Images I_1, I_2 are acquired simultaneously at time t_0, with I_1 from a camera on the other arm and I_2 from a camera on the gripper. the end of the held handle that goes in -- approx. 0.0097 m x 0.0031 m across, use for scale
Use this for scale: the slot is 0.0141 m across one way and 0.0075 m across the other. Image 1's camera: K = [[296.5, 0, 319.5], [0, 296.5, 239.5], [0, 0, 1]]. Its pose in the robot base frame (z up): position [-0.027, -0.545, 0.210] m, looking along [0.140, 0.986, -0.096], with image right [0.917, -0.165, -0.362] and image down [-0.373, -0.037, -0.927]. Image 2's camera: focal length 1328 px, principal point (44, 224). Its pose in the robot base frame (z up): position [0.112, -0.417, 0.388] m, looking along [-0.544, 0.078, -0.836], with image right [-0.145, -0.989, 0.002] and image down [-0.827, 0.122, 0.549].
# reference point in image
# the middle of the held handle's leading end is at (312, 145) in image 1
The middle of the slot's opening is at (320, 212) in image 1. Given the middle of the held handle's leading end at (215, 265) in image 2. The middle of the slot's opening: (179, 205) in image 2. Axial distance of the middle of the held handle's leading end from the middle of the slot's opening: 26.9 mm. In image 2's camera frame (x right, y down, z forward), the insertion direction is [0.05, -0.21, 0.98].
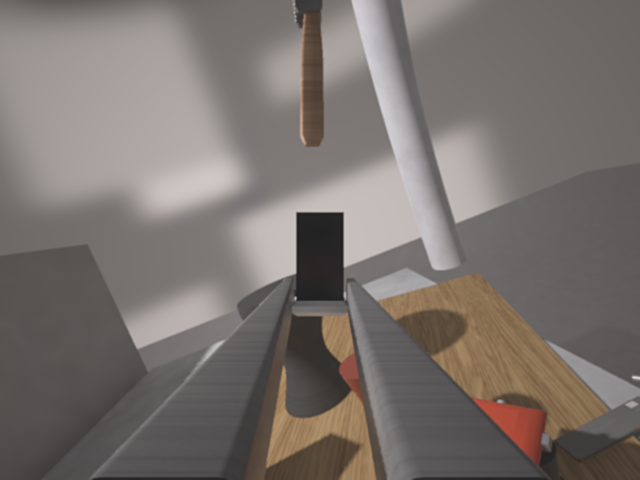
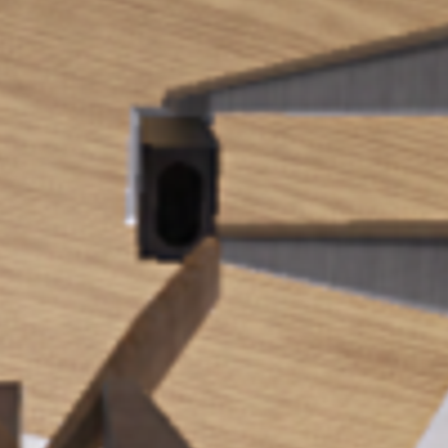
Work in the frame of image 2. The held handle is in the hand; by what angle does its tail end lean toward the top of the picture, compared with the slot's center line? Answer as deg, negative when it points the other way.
0

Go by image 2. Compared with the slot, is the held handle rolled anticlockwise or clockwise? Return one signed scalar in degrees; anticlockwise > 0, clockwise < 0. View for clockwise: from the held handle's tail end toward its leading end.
2

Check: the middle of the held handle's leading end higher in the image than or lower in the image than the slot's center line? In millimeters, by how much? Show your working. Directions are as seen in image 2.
Leading end at (215, 265), slot at (179, 205)
Gap along the axis ≈ 26.9 mm
Pushed straight in, it lands at (203, 225)
Its miss has a component of 19.9 px toward the bottom of the picture
Scale that way ≈ 6.1 px/mm
Offset = 19.9 / 6.1 = 3.3 mm
So: Lower, 3.3 mm

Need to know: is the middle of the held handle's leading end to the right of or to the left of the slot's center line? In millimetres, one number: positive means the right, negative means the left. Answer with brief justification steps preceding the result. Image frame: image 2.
Leading end at (215, 265), slot at (179, 205)
Gap along the axis ≈ 26.9 mm
Pushed straight in, it lands at (203, 225)
Its miss has a component of 24.6 px to the right
Scale that way ≈ 6.25 px/mm
Offset = 24.6 / 6.25 = 3.9 mm
So: 3.9

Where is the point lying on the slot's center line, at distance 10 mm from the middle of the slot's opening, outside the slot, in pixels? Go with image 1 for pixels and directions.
(320, 188)

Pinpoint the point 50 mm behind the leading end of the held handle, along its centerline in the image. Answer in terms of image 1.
(312, 42)

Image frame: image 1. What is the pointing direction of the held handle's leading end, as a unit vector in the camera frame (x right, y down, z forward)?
[0.01, 0.98, -0.21]

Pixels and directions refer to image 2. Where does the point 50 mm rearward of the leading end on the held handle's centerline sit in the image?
(131, 372)

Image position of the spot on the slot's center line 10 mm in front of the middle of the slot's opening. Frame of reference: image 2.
(182, 218)

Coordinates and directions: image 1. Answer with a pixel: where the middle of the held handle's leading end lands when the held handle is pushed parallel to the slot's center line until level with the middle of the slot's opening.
(312, 212)

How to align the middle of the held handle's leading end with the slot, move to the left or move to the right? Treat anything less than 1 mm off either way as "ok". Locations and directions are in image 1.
Right

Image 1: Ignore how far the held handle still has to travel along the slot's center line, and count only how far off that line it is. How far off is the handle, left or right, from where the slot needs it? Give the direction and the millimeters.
3.2 mm left
